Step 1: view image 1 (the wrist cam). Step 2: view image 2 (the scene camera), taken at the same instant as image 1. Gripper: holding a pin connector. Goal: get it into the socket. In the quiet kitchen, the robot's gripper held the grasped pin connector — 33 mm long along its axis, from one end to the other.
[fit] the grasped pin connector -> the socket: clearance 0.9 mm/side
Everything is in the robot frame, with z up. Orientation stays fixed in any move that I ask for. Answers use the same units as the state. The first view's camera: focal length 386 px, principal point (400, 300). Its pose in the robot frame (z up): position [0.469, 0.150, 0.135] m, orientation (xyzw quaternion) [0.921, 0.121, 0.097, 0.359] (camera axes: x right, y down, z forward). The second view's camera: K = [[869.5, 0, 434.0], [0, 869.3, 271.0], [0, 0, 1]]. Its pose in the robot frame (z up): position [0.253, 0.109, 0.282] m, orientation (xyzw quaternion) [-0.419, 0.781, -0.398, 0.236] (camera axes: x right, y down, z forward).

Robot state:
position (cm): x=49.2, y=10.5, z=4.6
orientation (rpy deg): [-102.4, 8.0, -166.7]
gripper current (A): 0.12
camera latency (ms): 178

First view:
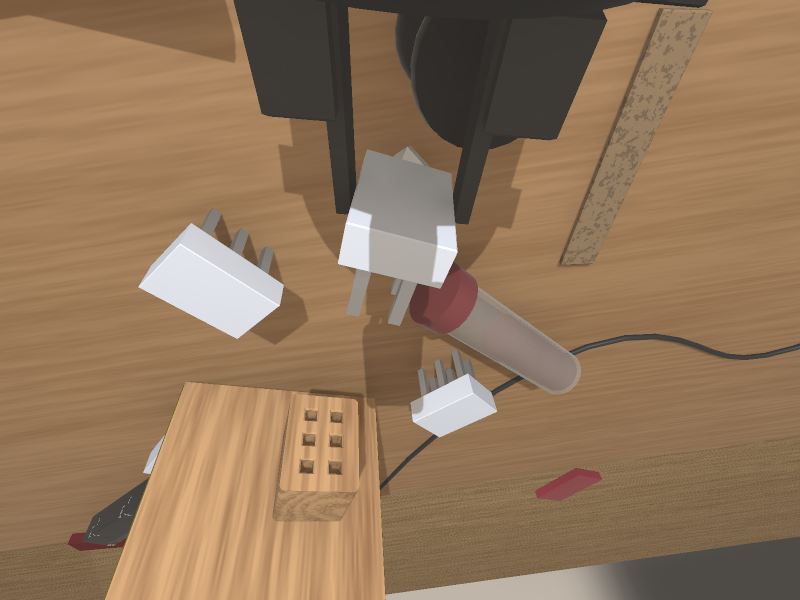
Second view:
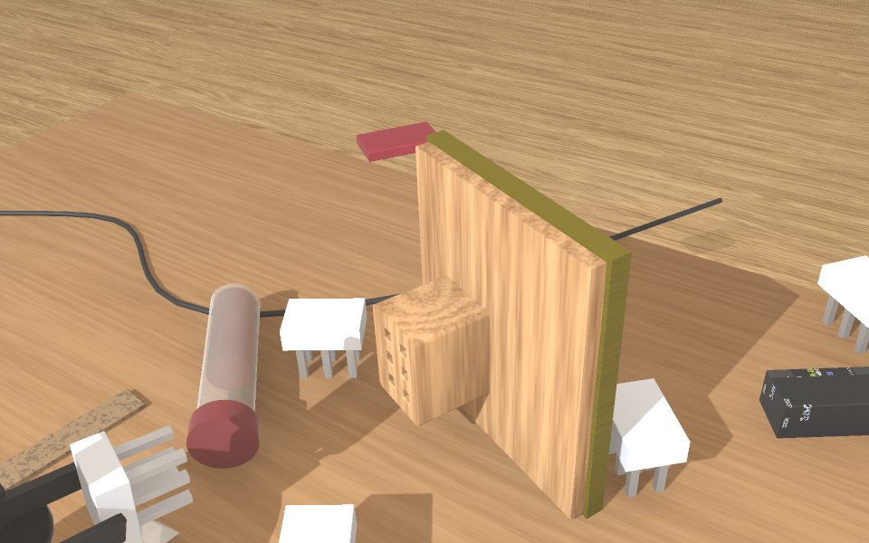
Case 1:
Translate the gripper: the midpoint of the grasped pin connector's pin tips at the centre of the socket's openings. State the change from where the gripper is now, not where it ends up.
x=-0.2, y=-9.0, z=0.4
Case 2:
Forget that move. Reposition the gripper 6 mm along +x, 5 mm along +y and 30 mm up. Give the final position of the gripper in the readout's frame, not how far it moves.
x=49.8, y=11.0, z=7.6
